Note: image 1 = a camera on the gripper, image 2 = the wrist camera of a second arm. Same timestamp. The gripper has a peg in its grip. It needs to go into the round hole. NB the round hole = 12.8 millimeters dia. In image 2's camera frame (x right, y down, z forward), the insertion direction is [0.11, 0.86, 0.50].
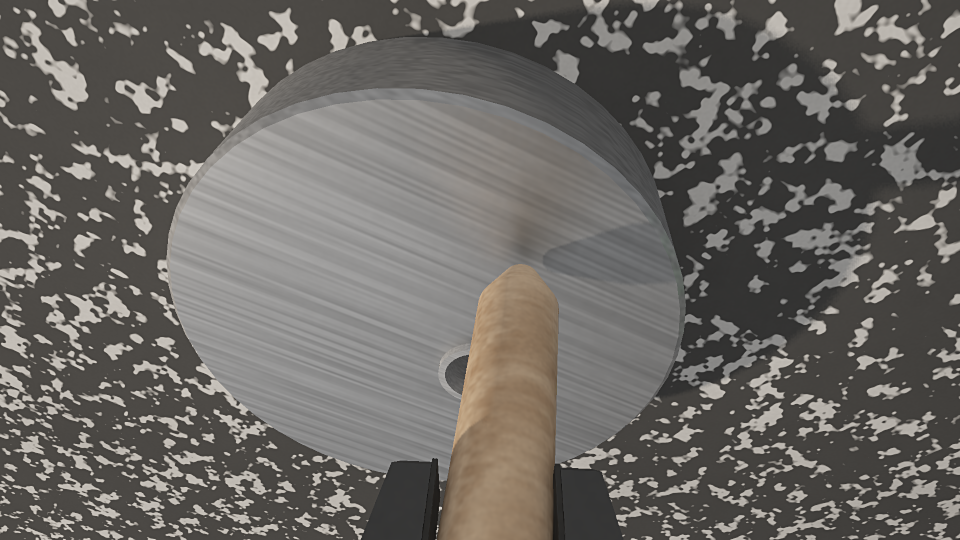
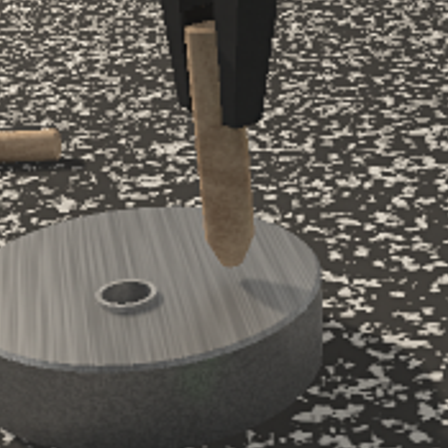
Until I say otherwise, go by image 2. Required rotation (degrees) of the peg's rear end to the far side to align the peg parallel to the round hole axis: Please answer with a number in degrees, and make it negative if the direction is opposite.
-2
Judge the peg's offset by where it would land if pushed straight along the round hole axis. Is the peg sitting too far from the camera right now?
Yes
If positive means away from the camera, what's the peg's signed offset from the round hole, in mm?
+7.5 mm
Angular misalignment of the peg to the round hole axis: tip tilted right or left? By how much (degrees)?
2° right
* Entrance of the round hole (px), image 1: x=477, y=377
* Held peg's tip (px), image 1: x=521, y=277
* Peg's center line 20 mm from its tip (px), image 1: x=512, y=368
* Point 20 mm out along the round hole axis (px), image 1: x=468, y=466
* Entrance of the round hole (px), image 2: x=126, y=292
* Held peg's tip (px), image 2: x=232, y=262
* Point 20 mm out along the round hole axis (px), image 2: x=118, y=218
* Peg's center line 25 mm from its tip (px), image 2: x=224, y=168
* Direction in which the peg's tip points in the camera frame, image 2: [0.14, 0.87, 0.47]
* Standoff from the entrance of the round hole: 2.2 mm
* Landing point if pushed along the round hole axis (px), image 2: x=232, y=270
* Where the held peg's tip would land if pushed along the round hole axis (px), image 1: x=521, y=269
